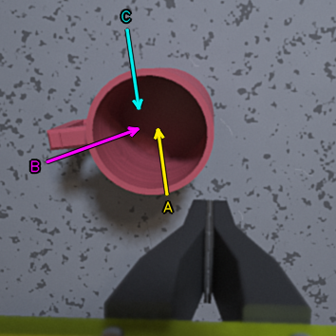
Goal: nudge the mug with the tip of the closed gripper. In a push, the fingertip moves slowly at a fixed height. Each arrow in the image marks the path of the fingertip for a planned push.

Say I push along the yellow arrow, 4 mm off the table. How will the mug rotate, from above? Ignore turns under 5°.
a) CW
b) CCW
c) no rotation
c
